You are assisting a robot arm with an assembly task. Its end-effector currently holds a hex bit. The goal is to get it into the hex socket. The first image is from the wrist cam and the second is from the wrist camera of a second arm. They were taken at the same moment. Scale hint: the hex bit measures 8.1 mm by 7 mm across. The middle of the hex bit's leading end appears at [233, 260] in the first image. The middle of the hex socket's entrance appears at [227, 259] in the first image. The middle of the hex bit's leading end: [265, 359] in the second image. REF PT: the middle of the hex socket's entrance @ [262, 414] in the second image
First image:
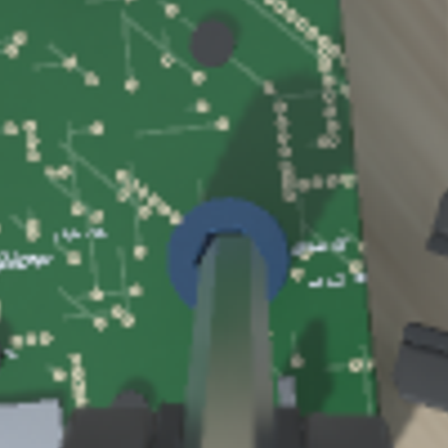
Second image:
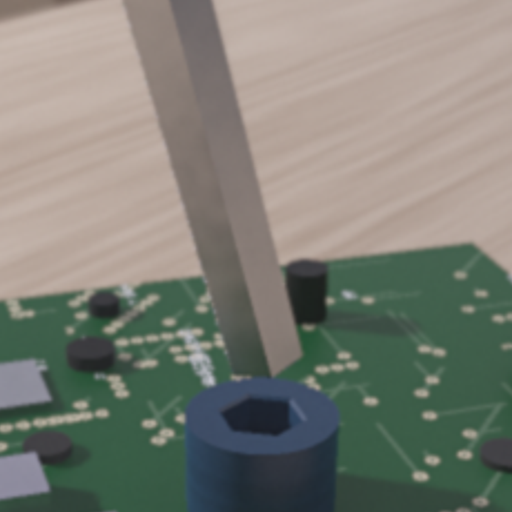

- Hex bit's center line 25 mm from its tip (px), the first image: [231, 323]
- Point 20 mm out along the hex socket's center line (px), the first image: [213, 261]
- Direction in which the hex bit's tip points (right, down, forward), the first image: [0.02, -0.35, 0.94]
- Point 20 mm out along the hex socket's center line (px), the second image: [265, 229]
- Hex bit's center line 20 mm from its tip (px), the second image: [215, 178]
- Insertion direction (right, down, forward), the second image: [-0.02, 0.83, 0.55]
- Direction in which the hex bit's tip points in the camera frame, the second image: [0.22, 0.74, 0.64]
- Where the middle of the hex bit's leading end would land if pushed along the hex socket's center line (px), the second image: [264, 420]
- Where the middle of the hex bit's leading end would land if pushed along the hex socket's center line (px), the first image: [237, 260]
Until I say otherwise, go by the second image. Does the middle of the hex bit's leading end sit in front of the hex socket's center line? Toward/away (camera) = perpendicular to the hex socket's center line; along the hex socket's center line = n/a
Yes
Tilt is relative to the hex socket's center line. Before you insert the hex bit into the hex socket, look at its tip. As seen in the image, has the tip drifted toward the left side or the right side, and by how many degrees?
The right side, 14 degrees
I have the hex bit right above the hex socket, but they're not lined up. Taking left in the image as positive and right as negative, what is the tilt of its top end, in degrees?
14°
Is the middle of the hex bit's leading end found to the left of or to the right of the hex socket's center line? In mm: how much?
0.2 mm right
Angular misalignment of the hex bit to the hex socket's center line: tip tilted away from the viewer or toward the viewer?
Away
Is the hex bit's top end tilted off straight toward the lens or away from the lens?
Toward the lens, 7 degrees.
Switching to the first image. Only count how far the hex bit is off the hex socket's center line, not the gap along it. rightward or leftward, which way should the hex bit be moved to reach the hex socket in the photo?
leftward
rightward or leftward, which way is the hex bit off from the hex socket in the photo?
rightward
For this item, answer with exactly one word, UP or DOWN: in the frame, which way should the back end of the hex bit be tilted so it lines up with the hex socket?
UP
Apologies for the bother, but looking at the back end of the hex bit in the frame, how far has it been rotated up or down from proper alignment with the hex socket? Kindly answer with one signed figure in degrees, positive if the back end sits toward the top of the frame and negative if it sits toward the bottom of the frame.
-15°
